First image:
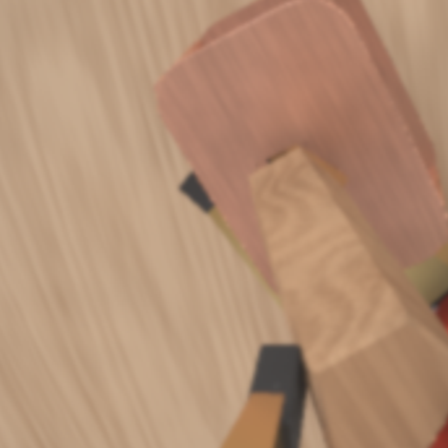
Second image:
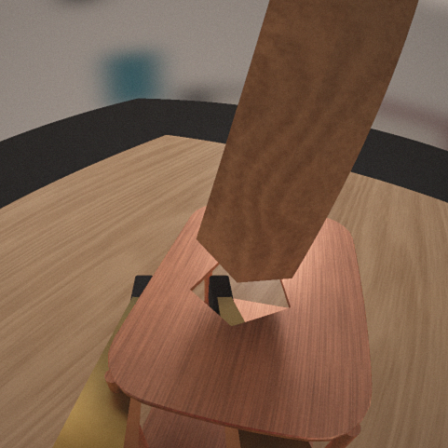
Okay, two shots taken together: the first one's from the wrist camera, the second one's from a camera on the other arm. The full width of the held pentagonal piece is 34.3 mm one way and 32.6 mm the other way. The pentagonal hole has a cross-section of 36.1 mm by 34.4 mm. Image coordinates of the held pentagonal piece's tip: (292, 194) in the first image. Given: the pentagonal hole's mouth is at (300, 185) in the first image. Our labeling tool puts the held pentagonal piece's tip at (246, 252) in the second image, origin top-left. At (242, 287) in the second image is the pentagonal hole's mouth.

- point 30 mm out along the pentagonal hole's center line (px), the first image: (292, 221)
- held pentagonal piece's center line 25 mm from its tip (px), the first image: (302, 215)
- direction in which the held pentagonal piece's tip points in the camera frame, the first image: [-0.25, -0.40, 0.88]
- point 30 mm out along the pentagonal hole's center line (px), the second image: (248, 214)
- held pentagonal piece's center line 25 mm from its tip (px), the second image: (273, 189)
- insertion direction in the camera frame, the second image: [0.05, 0.82, 0.57]
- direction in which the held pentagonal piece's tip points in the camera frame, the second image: [-0.22, 0.75, 0.62]
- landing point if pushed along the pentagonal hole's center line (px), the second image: (243, 282)
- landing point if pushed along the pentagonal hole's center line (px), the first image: (296, 179)
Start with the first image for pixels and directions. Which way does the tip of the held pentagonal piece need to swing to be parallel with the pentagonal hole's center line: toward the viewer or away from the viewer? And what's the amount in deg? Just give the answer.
toward, 11 degrees
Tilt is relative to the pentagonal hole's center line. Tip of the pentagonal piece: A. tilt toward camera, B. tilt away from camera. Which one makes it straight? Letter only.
A
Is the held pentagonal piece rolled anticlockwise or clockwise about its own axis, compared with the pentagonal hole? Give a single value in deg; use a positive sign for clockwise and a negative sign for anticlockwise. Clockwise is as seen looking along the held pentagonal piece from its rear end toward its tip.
1
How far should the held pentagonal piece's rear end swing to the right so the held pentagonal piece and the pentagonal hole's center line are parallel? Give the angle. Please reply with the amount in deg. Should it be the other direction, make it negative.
-12
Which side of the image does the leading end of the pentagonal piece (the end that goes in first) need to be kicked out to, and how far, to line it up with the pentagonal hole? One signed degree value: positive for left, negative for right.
-12°
